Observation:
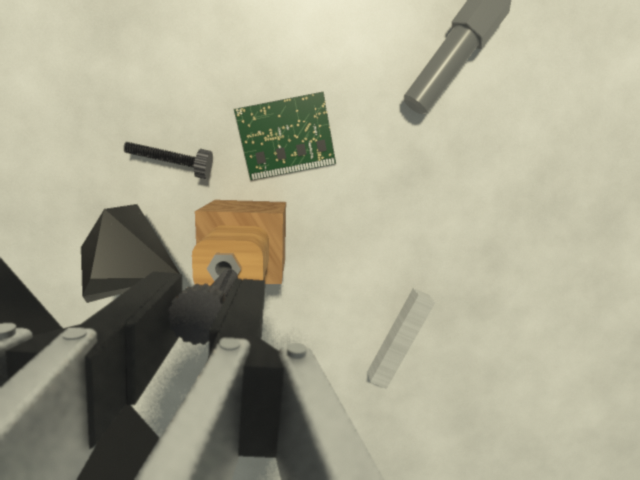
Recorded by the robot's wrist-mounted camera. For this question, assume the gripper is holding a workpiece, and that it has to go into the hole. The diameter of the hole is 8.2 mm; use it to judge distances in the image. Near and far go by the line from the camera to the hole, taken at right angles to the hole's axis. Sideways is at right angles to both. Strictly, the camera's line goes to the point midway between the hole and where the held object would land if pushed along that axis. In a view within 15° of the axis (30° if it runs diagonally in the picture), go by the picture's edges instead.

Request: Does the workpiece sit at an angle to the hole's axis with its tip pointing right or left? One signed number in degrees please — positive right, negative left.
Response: +3
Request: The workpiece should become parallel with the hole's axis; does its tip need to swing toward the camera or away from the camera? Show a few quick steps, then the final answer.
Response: If it were straight, the workpiece would be seen about 22° from end-on
It's seen about 18° from end-on
Its rear end leans 22 - 18 = 4° toward the camera, so its tip points away from the camera
Answer: toward
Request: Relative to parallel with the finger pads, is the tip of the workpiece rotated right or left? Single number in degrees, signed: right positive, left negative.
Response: +1
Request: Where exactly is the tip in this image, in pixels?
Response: [229, 276]
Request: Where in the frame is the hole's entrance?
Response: [223, 269]
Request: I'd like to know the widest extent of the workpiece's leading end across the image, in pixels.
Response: 17 px
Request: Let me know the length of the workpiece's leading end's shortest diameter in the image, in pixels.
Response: 16 px
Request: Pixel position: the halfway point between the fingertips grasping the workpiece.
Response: [208, 306]
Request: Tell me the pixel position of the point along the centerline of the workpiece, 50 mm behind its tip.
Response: [200, 313]
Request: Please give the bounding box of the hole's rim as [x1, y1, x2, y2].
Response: [215, 261, 232, 277]
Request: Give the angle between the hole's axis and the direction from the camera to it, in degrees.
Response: 21°
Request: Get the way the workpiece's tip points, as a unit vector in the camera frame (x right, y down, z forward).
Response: [-0.04, -0.15, 0.99]
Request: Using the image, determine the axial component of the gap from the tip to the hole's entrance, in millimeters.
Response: 6.5 mm
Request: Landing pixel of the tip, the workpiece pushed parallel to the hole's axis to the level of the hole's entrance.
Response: [232, 272]
